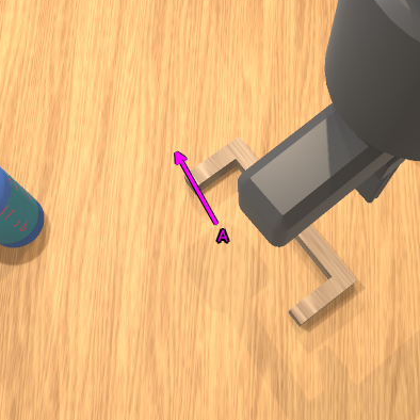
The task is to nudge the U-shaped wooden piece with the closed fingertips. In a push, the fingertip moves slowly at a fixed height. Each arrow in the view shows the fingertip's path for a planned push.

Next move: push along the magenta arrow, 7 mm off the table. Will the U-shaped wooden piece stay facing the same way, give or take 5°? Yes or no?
No
